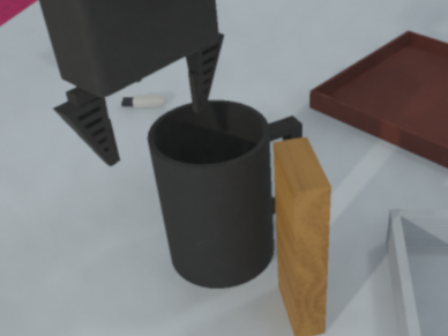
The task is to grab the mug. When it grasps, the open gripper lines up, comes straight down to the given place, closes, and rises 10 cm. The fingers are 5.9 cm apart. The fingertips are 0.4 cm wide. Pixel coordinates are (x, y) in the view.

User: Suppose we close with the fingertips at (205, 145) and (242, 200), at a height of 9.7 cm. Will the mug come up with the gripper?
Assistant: Yes.
